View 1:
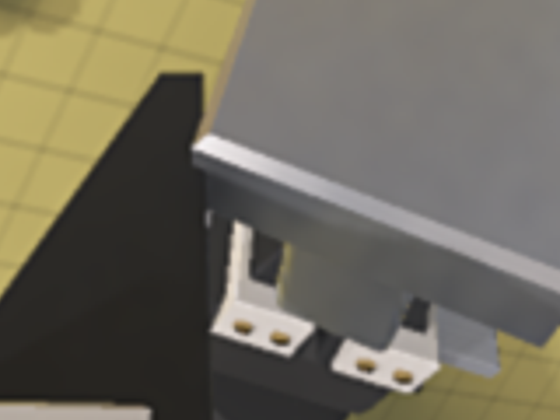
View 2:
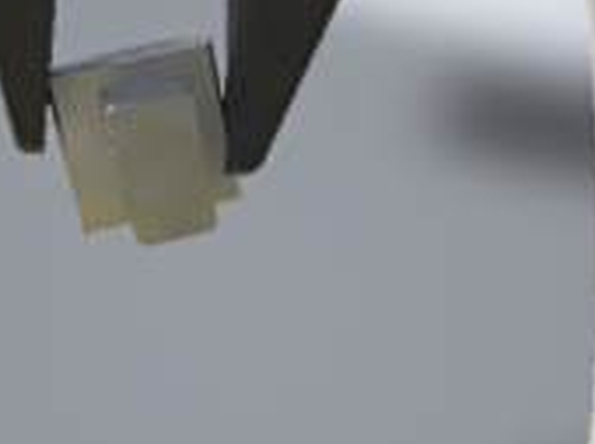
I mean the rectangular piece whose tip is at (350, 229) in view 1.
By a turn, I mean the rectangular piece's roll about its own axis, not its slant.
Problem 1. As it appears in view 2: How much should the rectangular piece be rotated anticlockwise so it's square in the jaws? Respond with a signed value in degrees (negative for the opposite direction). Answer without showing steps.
-20
